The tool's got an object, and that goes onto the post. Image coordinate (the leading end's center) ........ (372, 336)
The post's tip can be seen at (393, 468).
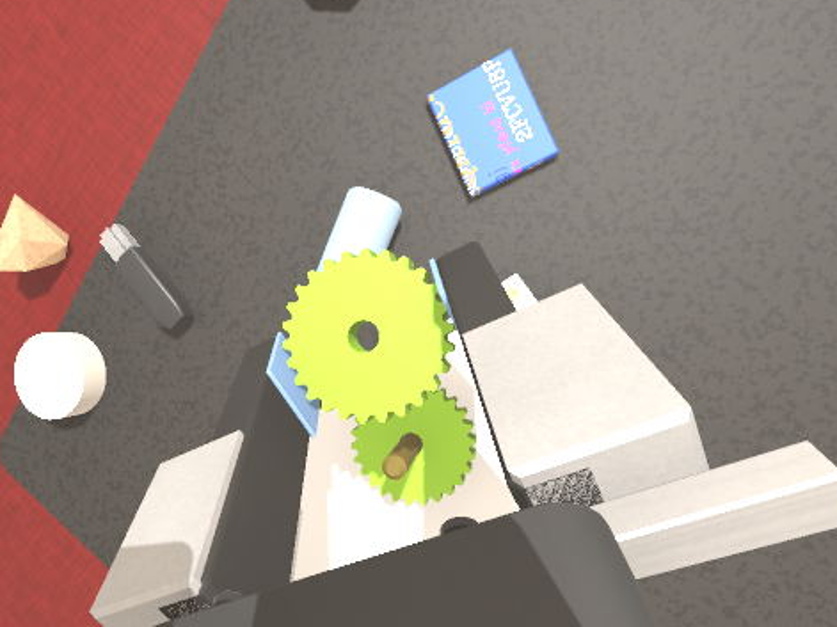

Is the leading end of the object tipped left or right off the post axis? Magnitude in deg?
Right, 0.4°

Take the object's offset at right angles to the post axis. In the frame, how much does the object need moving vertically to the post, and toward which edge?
40 mm, toward the bottom edge

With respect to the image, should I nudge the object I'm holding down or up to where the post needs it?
down

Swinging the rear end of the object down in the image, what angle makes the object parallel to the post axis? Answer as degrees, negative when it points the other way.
0.7
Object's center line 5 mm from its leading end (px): (367, 336)
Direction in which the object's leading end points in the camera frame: [0.32, -0.04, 0.95]
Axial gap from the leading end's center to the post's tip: 14 mm
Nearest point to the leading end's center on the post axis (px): (383, 481)
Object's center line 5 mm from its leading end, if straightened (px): (367, 336)
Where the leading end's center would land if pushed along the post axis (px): (382, 335)
